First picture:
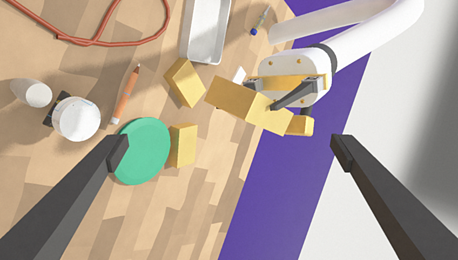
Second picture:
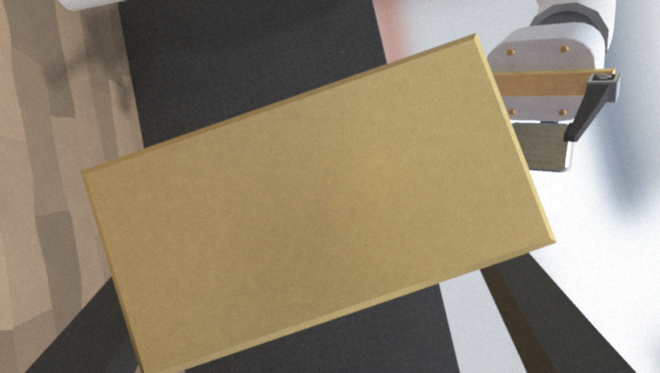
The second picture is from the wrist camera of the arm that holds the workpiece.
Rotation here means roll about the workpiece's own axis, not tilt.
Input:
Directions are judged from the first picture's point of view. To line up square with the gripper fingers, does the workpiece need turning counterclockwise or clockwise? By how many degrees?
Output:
19° counterclockwise
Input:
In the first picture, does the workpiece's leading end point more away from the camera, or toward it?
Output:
toward
